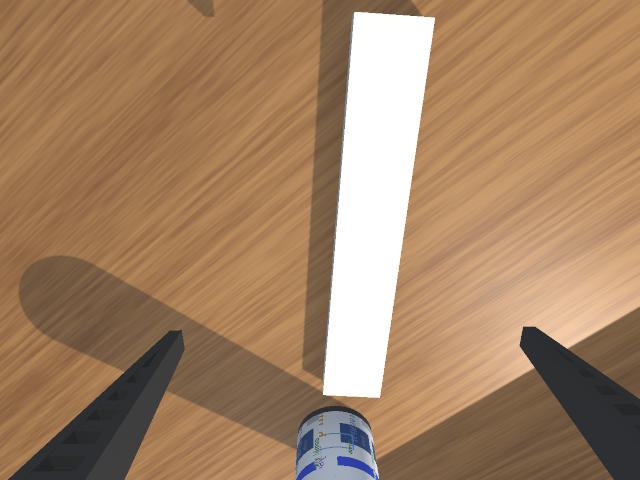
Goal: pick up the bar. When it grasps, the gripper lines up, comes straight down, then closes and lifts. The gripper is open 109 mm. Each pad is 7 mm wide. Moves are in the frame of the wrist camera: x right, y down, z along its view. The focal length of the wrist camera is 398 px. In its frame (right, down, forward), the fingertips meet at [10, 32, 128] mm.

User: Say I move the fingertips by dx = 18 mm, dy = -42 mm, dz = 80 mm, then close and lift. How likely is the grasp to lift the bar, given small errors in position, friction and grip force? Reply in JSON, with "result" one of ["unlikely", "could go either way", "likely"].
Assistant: {"result": "unlikely"}

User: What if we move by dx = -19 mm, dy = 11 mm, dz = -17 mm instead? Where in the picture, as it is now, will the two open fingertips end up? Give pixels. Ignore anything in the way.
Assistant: [94, 395] and [483, 390]

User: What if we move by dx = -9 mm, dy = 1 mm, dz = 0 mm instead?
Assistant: [156, 343] and [493, 339]
